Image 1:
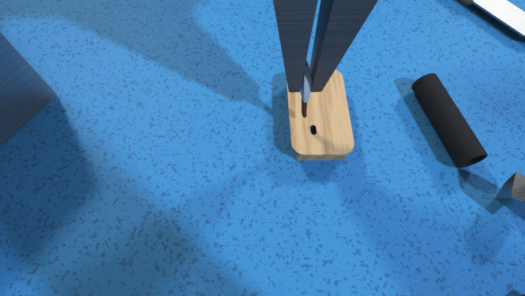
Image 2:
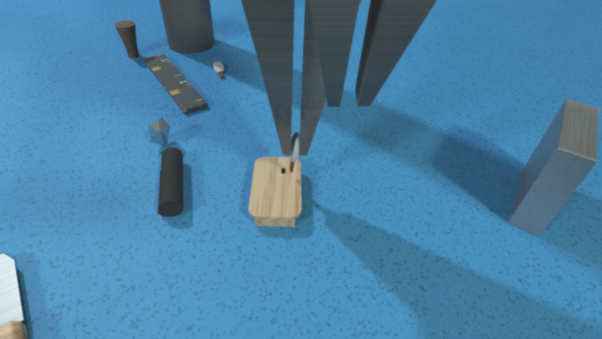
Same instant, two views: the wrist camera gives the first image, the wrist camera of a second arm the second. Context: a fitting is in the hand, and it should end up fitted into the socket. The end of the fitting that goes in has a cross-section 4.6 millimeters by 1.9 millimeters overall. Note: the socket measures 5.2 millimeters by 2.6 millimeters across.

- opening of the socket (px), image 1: [313, 129]
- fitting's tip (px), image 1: [303, 114]
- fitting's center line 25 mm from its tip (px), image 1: [304, 75]
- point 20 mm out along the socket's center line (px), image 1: [320, 107]
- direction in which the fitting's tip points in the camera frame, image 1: [0.09, 0.59, 0.80]
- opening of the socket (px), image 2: [283, 170]
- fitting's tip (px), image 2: [291, 169]
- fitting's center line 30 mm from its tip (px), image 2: [296, 138]
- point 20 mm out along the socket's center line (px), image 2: [283, 147]
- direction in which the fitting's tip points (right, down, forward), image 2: [-0.13, 0.62, 0.78]
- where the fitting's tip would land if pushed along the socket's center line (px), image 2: [290, 176]
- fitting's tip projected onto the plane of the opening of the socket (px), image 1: [302, 120]
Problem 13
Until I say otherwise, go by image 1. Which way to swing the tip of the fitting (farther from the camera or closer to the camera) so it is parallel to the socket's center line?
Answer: farther
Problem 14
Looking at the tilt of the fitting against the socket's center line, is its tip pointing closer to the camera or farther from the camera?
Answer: closer
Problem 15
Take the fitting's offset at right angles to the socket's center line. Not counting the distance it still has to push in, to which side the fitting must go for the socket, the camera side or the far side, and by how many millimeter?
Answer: To the camera side, 3.7 mm.
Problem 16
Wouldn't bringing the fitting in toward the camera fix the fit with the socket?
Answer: Yes
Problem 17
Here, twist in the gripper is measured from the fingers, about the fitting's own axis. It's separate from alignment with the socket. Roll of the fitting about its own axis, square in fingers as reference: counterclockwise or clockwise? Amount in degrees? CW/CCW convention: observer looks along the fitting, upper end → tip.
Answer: Hard to tell from this view: somewhere between 1.0° counterclockwise and 31.0° counterclockwise. A closer look or another angle would help.
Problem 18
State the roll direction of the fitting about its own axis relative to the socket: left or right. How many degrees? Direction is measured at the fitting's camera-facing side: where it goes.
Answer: Unclear from this view: somewhere between 3.0° right and 33.0° right. A closer look or another angle would help.
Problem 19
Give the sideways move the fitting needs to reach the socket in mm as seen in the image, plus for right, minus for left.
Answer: +6.5 mm
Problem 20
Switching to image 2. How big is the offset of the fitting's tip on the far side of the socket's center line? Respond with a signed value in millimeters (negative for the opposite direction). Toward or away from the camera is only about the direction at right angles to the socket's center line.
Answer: -5.5
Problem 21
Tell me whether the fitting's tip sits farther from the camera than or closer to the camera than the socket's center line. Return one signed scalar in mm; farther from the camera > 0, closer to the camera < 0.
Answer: -5.5
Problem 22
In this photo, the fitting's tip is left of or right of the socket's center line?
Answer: right
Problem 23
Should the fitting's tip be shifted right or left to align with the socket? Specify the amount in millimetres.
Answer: left, 5.1 mm
